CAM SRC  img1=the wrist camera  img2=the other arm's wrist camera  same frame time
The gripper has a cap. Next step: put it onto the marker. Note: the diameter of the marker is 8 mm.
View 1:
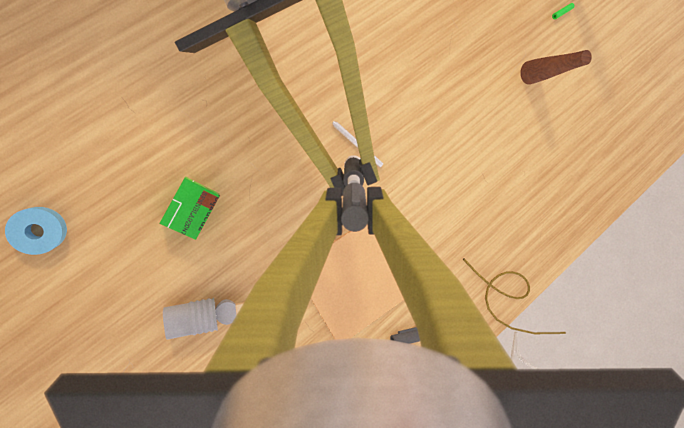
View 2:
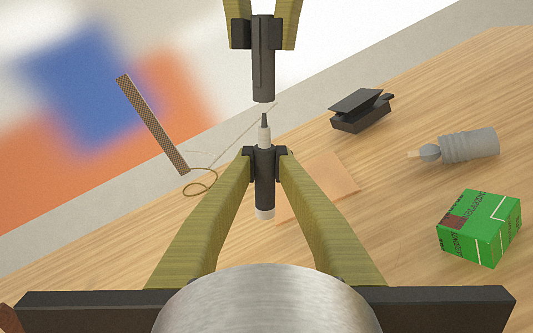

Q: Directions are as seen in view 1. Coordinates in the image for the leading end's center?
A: [354, 193]

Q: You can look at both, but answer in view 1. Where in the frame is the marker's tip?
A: [353, 189]

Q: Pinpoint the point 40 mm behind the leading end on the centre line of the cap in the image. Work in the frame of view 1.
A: [354, 216]

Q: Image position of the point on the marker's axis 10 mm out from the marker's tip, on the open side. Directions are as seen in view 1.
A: [354, 194]

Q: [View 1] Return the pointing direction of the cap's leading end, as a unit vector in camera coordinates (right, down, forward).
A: [0.02, -0.34, 0.94]

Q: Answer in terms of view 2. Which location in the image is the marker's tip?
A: [264, 113]

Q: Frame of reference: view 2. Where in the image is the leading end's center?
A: [263, 100]

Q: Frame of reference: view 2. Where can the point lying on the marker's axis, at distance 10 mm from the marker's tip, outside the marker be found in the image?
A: [264, 95]

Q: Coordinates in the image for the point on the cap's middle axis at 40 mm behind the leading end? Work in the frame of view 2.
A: [263, 22]

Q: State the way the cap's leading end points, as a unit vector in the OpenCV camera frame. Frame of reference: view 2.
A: [0.01, 0.90, 0.43]

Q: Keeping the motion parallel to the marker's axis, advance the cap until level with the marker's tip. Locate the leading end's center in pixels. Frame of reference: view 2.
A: [263, 113]

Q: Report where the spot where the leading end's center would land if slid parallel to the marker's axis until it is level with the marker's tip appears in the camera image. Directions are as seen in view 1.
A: [354, 189]
